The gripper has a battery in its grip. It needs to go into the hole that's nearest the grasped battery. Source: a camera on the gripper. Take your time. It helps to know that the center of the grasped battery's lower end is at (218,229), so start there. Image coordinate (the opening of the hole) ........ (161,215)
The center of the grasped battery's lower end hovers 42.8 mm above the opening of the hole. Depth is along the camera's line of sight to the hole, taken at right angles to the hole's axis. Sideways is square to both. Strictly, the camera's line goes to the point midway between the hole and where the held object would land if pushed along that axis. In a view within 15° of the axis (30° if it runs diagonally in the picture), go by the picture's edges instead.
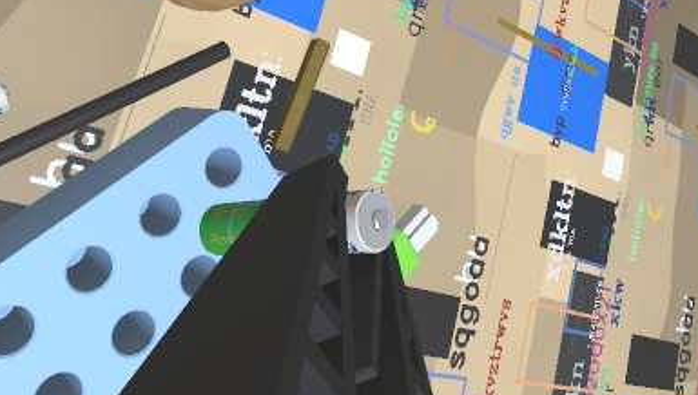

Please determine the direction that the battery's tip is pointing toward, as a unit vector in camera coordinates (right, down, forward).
[-0.74, 0.22, 0.63]
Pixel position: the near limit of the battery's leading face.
(200,220)
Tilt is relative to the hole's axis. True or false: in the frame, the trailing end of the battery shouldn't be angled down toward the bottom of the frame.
False
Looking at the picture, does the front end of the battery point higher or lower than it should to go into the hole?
lower
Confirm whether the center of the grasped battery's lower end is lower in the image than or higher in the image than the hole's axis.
higher
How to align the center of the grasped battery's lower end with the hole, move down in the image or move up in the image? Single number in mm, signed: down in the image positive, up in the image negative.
2.3
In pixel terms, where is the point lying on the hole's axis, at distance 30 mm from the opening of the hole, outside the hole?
(206,235)
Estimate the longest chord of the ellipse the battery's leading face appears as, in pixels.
49
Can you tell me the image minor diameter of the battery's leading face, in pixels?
38
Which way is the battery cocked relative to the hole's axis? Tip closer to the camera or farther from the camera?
closer
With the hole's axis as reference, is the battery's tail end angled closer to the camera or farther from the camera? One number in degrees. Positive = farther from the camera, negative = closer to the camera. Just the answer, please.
8
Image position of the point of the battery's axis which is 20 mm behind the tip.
(282,225)
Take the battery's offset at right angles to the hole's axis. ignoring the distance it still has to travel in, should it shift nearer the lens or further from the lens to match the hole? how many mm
further from the lens, 4.1 mm
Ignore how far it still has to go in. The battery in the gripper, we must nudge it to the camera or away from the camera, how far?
Away from the camera, 4.1 mm.
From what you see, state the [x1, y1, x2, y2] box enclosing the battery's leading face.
[198, 204, 237, 254]
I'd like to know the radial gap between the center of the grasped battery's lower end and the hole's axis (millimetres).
4.7
